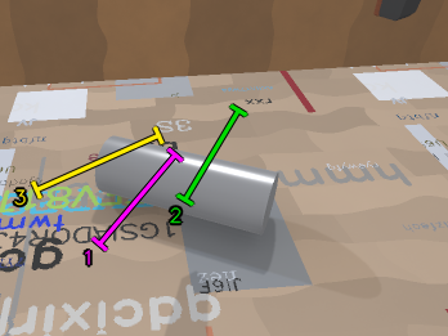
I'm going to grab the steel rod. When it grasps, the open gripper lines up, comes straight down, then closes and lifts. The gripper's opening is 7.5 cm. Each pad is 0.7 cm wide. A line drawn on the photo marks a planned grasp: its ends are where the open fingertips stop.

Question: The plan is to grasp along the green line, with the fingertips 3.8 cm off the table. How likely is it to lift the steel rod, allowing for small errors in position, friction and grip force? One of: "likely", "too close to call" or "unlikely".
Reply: unlikely
